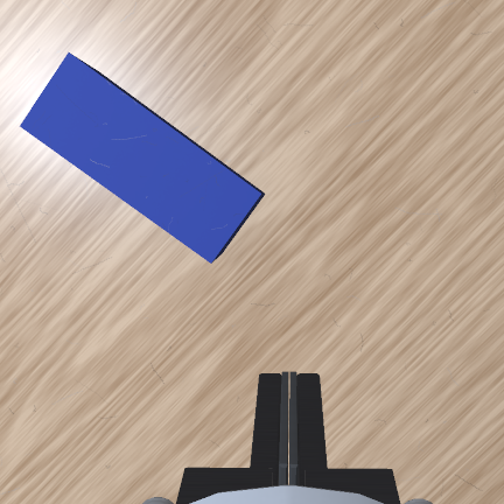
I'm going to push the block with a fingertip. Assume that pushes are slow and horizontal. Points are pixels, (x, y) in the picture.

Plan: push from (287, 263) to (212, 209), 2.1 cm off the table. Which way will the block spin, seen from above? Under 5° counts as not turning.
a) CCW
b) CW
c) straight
c

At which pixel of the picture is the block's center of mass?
(152, 162)

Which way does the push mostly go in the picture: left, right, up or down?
left
